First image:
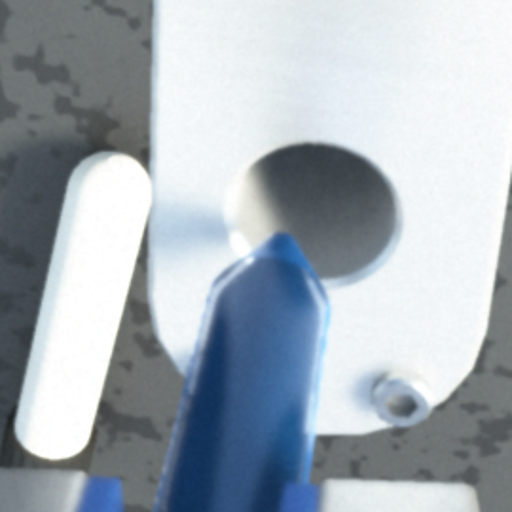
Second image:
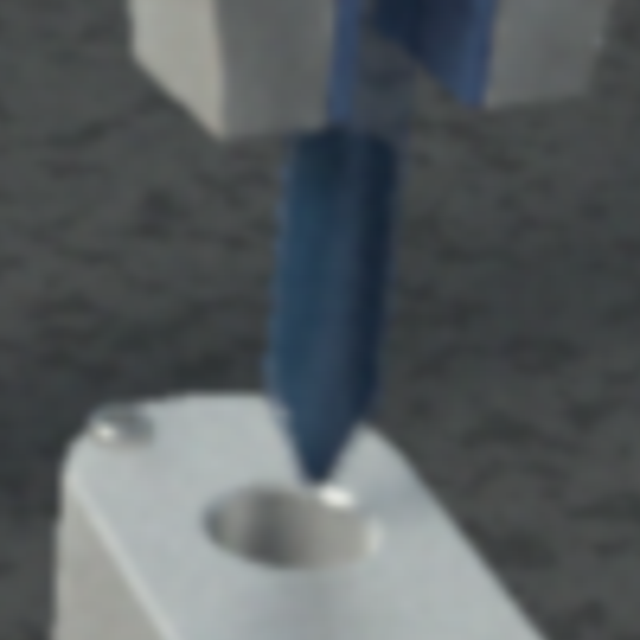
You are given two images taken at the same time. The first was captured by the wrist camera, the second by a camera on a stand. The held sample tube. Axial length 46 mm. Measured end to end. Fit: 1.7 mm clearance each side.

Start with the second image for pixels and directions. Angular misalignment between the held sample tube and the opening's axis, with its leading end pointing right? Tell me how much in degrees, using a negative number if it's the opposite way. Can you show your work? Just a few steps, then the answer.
Leading end at [315, 490]
20 mm back along its center line: [338, 231]
If it were straight, that would be at [338, 231]
The difference has a component of 0.0 px left
At about 14.78 px/mm, that's 0.0 / 14.78 = 0.0 mm
Its back end leans asin(0.0 / 20) = 0° that way
So: 0
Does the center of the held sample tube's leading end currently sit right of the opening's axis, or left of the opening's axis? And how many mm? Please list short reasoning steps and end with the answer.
Leading end at [315, 490], opening at [291, 525]
Gap along the axis ≈ 1.9 mm
Pushed straight in, it lands at [312, 514]
Its miss has a component of 20.4 px right
Scale that way ≈ 14.37 px/mm
Offset = 20.4 / 14.37 = 1.4 mm
So: 1.4 mm right
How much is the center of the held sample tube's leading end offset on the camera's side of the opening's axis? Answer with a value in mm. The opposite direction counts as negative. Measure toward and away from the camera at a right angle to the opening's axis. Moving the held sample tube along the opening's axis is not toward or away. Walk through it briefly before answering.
The second image: leading end at [315, 490], opening at [291, 525]
The first image: leading end at [281, 244], opening at [313, 217]
Let g be the gap along the axis, d the offset away from the second image's camera, and s the offset to the right in the second image
s ≈ 1.4 mm
In the second image it looks 2.6 mm out along the axis: 0.88 g + 0.48 d = 2.6
In the first image it looks 2.2 mm out along the axis: 0.56 g + 0.79 d - 0.26 s = 2.2
Solving: g = 1.9 mm, d = 1.9 mm
So: -1.9
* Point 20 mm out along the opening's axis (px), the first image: [282, 403]
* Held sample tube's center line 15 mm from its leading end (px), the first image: [254, 382]
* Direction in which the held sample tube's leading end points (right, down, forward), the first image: [0.07, -0.50, 0.86]
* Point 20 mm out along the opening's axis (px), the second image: [314, 267]
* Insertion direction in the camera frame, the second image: [-0.04, 0.90, 0.43]
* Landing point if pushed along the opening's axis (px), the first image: [284, 228]
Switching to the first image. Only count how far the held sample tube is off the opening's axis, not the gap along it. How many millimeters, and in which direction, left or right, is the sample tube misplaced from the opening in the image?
1.9 mm, left
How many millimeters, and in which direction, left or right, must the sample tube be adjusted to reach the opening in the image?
1.9 mm, right
